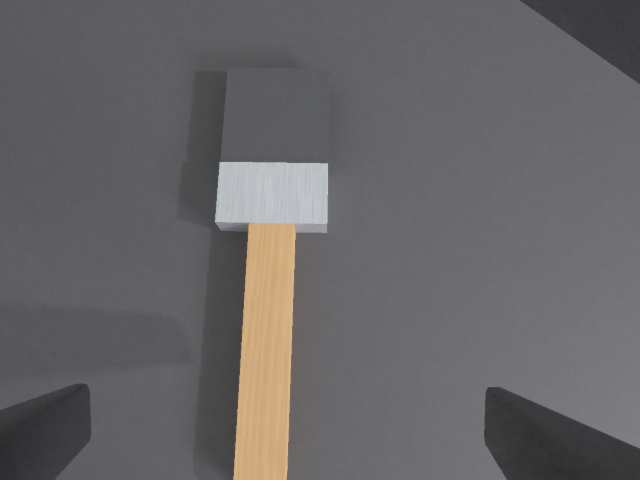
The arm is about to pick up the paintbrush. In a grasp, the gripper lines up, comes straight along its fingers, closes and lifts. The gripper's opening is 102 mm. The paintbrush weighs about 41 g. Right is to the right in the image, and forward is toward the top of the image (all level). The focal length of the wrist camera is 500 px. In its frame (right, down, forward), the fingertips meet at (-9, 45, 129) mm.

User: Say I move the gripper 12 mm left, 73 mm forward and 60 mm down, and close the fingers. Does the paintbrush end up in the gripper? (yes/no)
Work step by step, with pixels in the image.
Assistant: Open fingertips: (147, 214) and (395, 215)
Their height above the table: 7 mm
Way in: clear.
The fingers overlap it by 8 mm from their tips.
Width at the pads: 44 mm
Once gripped, the pads press on it head-on.
Weight: about 41 g
Center of mass: (272, 224)
The pads can hold that.
Answer: yes

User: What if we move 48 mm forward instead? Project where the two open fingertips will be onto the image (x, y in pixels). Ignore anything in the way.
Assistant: (110, 234) and (470, 236)

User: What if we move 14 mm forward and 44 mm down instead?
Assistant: (152, 360) and (442, 362)

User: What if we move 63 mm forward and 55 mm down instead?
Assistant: (172, 235) and (428, 236)
